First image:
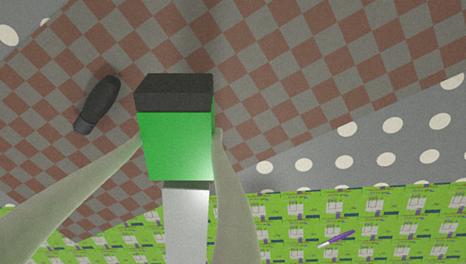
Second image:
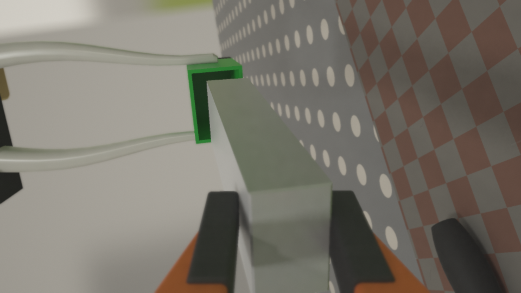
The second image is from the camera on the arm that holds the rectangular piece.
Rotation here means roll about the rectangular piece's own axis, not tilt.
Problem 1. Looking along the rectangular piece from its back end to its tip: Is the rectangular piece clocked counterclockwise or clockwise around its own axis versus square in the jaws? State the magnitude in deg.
2° counterclockwise
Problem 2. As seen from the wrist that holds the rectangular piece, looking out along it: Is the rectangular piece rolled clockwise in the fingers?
No
